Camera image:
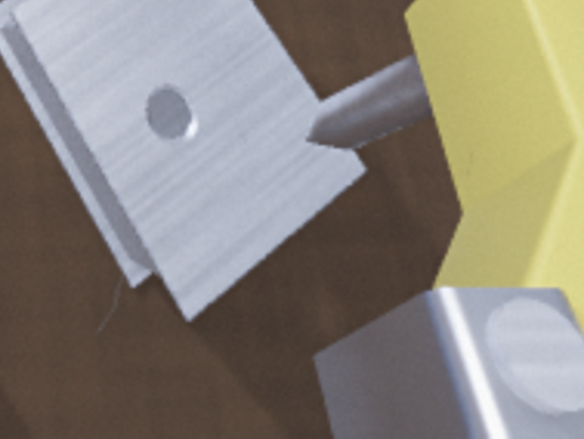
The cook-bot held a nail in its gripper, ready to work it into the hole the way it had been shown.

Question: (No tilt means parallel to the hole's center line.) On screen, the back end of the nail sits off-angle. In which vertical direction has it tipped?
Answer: Up
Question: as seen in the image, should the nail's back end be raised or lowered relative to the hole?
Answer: it should be lowered.
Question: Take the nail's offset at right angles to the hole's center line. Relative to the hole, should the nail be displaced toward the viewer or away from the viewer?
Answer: Away from the viewer
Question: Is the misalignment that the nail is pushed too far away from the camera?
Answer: No
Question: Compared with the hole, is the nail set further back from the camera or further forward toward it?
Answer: Further forward
